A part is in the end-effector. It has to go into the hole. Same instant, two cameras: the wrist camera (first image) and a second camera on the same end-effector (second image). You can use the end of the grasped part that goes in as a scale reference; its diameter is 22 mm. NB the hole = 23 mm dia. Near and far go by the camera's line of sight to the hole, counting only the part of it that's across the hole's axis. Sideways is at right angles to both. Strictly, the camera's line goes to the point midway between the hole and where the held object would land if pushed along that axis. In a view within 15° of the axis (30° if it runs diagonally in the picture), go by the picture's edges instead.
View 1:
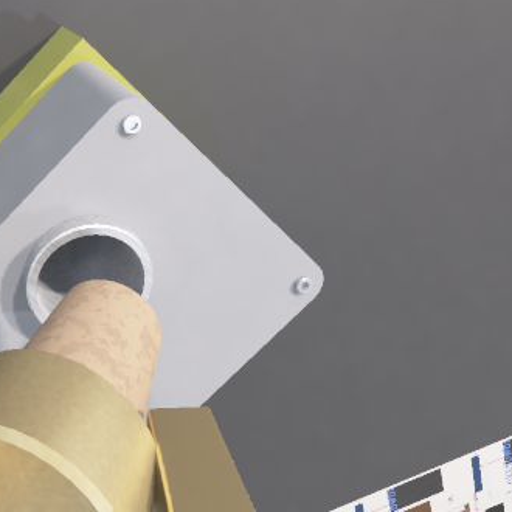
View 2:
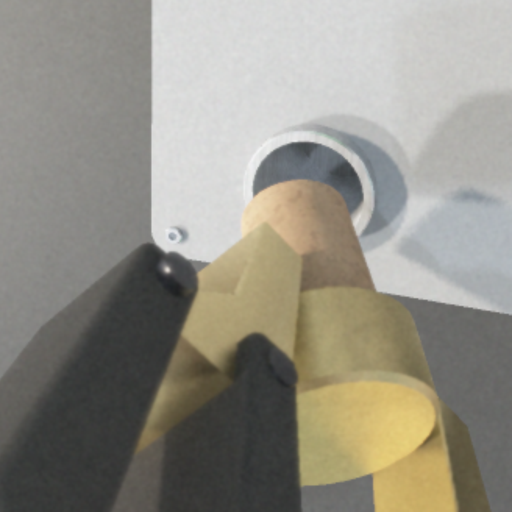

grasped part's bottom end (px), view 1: [108, 326]
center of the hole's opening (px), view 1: [91, 285]
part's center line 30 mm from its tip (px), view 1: [48, 450]
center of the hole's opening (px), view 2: [307, 195]
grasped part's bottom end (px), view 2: [294, 218]
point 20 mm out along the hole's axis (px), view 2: [282, 237]
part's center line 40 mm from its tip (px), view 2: [333, 417]
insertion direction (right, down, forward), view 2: [0.18, -0.32, 0.93]
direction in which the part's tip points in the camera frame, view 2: [-0.18, -0.66, 0.72]
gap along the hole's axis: 13 mm
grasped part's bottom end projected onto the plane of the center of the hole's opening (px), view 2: [310, 192]
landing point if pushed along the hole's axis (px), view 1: [92, 288]
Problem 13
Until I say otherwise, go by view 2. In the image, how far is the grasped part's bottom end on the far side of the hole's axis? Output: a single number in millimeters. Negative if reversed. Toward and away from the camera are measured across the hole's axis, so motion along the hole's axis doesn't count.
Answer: -1
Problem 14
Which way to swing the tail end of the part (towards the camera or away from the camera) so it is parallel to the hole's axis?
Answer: towards
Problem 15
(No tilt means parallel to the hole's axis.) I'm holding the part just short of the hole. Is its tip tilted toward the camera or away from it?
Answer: Toward the camera.
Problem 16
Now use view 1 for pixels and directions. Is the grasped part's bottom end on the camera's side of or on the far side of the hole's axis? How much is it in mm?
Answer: far side, 1 mm
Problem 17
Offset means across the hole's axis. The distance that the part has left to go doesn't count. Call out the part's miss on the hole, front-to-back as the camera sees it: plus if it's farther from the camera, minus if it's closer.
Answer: +1 mm
